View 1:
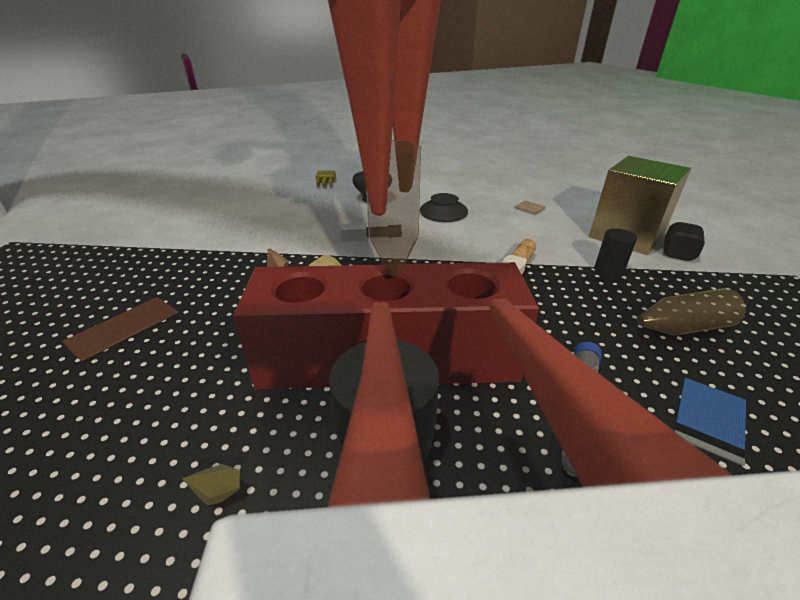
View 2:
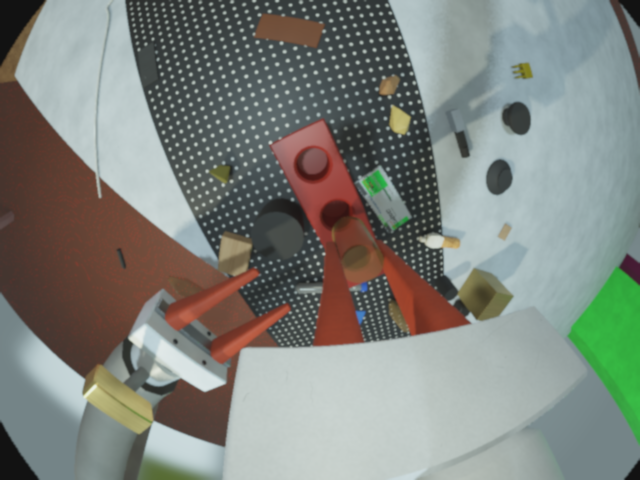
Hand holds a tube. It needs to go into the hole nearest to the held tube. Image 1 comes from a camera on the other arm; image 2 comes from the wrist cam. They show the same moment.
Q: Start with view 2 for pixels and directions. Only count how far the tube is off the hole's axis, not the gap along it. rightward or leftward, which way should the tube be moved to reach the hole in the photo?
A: leftward
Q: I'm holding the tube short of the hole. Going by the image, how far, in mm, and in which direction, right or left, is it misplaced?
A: 3.4 mm, right
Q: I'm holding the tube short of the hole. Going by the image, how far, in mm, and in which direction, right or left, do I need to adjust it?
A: 3.4 mm, left
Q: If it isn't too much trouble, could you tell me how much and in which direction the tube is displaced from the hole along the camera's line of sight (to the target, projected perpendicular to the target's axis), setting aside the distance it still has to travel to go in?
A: 4.0 mm away from the camera
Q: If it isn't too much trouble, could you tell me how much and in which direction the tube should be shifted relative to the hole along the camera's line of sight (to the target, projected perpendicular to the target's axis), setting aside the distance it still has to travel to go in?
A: 4.0 mm toward the camera
